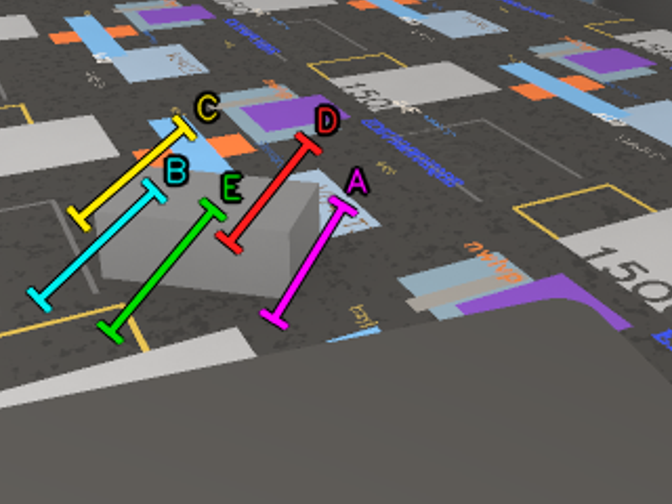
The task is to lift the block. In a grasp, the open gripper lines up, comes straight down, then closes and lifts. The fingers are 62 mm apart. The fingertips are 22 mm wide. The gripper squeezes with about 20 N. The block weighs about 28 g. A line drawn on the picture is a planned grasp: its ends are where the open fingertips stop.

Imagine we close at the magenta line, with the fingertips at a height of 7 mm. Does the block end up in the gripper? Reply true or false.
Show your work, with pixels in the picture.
Open fingertips: (274, 319) and (343, 206)
Way in: clear.
The fingers overlap it by 13 mm from their tips.
Width at the pads: 29 mm
Once gripped, the pads press on it head-on.
Weight: about 28 g
Center of mass: (213, 229), 24 mm horizontally from the middle of where it's gripped
The pads can hold that.
Answer: true
